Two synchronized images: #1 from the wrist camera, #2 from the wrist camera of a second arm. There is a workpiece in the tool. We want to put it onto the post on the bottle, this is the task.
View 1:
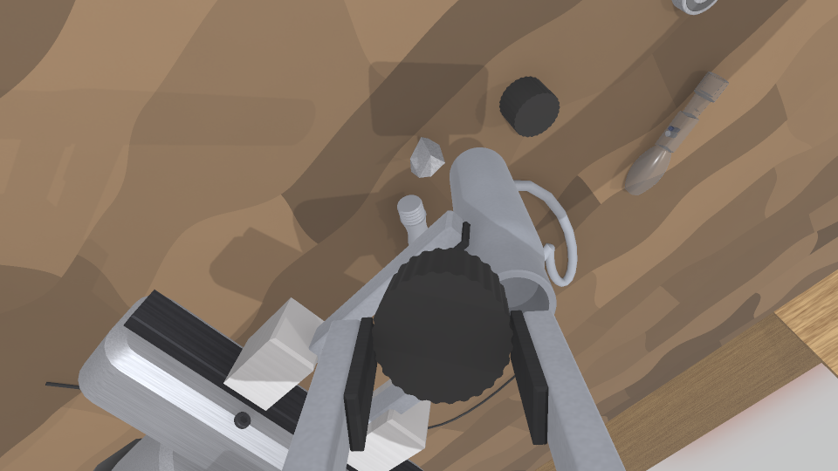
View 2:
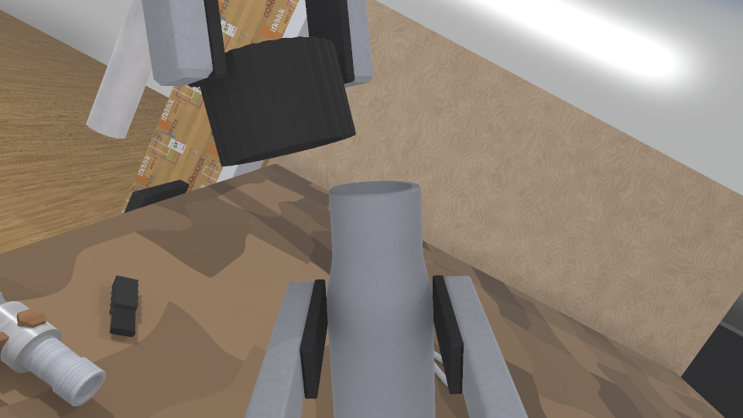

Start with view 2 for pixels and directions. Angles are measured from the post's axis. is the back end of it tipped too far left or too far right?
left

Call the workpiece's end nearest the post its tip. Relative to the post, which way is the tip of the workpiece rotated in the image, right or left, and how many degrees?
Right, 10.7 degrees

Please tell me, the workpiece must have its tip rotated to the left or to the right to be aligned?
To the left.

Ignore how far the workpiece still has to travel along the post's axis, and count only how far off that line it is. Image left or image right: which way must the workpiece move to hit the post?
Image right

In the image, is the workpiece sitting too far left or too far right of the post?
Left

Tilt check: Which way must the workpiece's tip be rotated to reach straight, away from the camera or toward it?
The tip must be rotated 6.2° away from the camera.

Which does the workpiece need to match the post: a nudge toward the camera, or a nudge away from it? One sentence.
It needs a nudge away from the camera.
